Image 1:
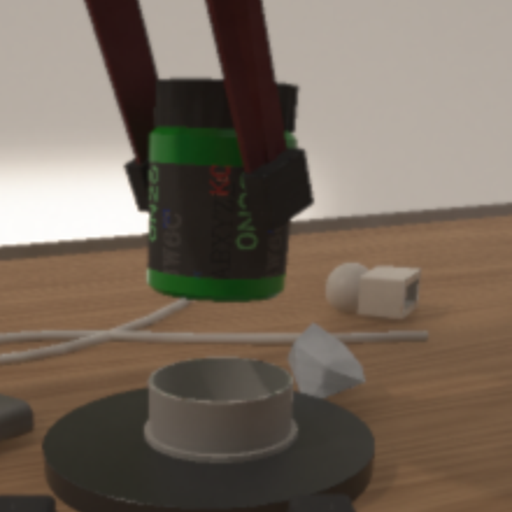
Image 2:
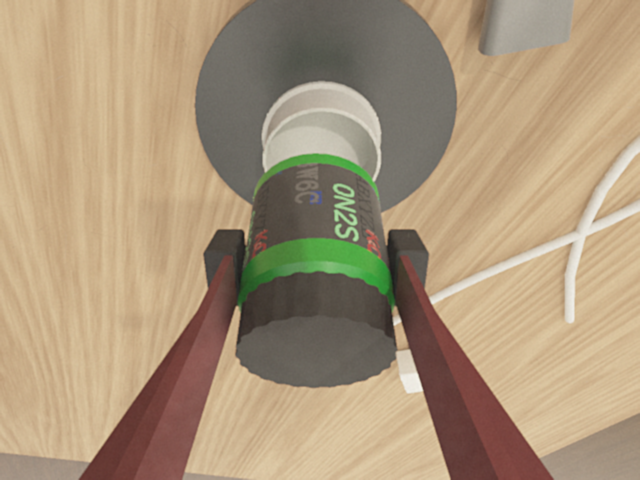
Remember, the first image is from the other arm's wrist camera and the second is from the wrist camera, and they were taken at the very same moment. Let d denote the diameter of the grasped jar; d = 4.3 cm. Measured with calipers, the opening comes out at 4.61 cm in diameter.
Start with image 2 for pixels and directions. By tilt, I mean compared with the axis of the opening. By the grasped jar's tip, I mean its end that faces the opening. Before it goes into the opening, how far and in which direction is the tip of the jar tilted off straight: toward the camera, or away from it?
4.6° toward the camera

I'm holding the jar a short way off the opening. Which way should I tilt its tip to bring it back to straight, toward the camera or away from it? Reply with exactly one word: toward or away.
away

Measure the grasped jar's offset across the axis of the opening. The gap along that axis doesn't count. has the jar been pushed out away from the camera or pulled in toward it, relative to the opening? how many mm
pulled in toward the camera, 4.7 mm

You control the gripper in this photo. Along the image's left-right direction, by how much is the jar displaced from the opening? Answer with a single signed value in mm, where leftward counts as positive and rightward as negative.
+2.3 mm
